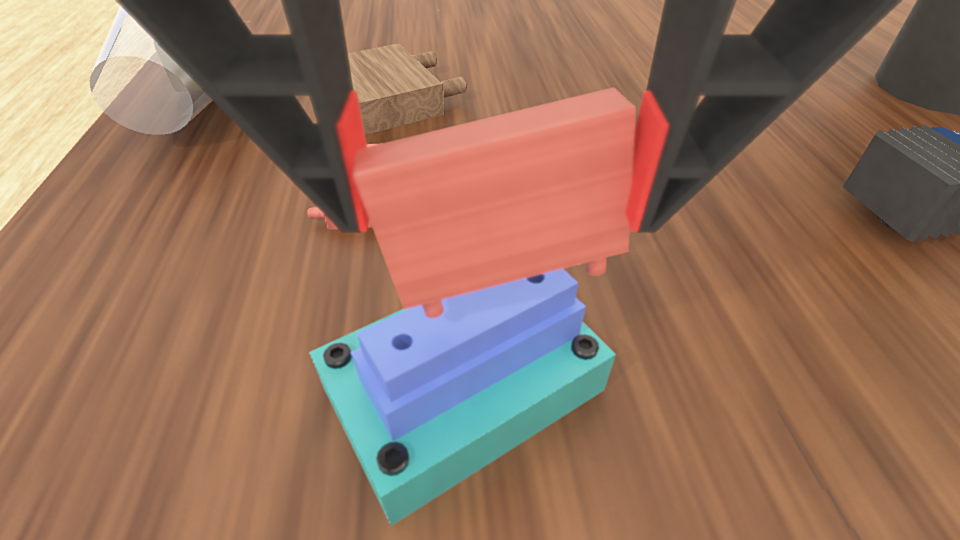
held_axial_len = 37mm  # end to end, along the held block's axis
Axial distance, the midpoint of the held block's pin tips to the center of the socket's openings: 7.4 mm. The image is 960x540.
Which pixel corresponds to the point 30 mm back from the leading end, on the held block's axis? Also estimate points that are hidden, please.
(496, 166)

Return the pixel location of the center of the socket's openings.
(472, 306)

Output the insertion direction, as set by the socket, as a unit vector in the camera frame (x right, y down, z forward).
[0.00, 0.71, 0.71]

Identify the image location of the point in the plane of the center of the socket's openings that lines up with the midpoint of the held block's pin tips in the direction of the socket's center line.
(514, 314)

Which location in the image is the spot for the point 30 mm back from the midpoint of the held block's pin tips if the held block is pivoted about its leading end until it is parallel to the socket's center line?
(525, 169)

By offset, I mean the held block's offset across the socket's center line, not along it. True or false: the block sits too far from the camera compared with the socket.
False

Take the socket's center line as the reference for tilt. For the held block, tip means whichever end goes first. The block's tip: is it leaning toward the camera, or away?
toward

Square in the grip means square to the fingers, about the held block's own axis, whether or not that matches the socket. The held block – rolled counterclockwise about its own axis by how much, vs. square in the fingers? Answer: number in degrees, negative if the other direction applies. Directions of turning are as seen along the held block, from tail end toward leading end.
12

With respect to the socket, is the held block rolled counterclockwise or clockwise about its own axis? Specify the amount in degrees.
clockwise, 21 deg

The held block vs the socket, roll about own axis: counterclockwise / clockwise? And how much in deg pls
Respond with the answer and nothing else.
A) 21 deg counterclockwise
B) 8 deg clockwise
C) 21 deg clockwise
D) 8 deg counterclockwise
C

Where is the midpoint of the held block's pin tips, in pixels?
(516, 292)
